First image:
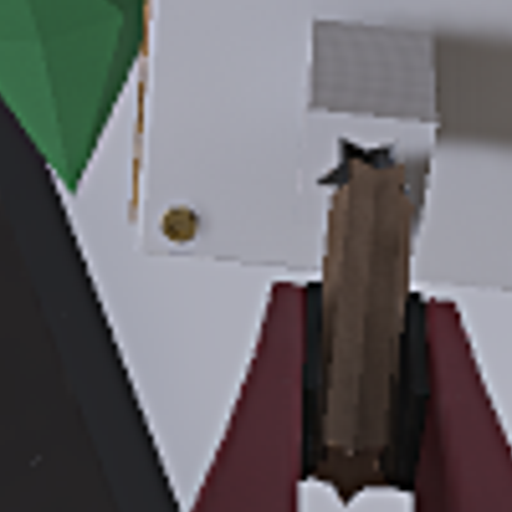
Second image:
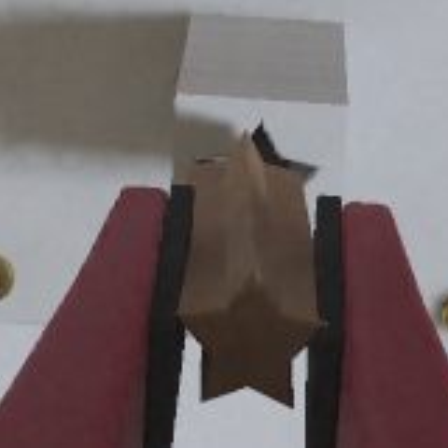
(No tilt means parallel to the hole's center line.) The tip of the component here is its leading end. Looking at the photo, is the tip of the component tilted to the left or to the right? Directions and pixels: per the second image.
To the left.

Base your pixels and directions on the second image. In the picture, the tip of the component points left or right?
left

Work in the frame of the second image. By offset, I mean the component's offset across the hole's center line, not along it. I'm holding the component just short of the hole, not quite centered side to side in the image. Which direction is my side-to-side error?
Leftward.

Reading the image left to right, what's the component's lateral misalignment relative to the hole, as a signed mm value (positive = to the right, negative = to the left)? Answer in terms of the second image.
-1.1 mm

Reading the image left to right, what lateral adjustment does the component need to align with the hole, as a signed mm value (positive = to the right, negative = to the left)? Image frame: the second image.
+1.1 mm

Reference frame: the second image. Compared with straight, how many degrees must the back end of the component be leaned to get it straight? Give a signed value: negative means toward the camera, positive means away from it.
+9°
